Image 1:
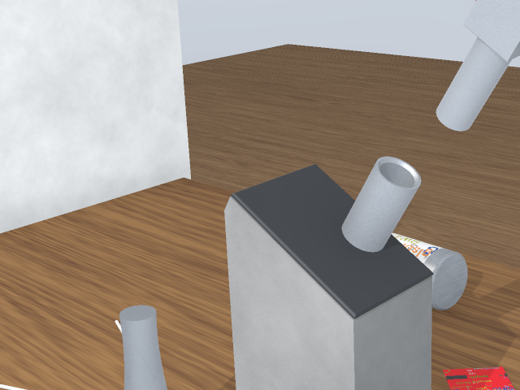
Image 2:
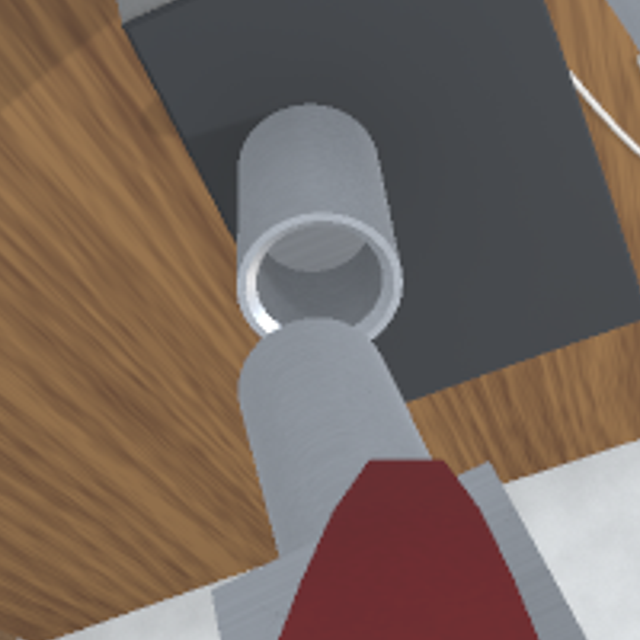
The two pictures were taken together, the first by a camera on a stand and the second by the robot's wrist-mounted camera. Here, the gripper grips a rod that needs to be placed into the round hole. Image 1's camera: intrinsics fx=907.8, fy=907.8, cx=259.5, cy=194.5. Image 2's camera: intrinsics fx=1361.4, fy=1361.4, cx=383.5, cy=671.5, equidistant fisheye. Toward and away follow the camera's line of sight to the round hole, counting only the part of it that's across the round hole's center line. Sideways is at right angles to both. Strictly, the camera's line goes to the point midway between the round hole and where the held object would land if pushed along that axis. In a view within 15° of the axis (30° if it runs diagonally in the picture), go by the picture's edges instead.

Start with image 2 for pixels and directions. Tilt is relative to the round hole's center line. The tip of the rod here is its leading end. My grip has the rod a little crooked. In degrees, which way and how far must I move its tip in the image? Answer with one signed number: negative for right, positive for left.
-7°

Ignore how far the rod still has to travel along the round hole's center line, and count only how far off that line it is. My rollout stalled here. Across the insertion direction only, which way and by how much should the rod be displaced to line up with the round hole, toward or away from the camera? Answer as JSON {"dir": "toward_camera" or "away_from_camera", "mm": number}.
{"dir": "away_from_camera", "mm": 11.6}

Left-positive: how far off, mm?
2.2 mm

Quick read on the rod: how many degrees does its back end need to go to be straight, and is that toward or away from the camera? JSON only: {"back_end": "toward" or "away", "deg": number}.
{"back_end": "away", "deg": 7}

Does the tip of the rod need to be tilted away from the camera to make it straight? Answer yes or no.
no
